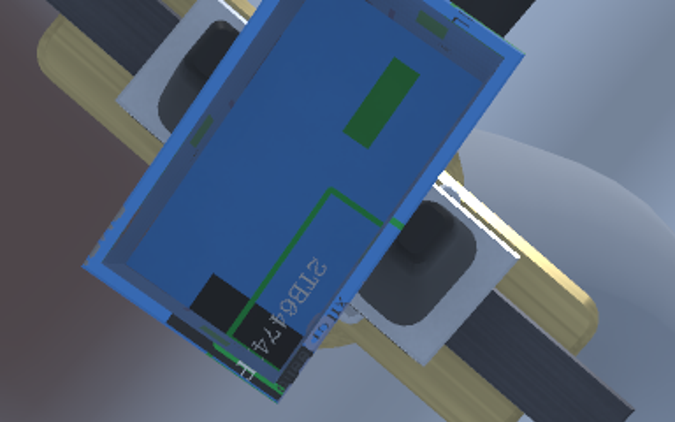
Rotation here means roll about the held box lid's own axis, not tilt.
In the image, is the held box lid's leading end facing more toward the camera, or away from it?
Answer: toward
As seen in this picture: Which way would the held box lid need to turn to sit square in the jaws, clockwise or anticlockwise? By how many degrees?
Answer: 5.7° clockwise
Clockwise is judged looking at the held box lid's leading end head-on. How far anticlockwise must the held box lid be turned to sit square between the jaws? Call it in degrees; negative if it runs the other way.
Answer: -5.7
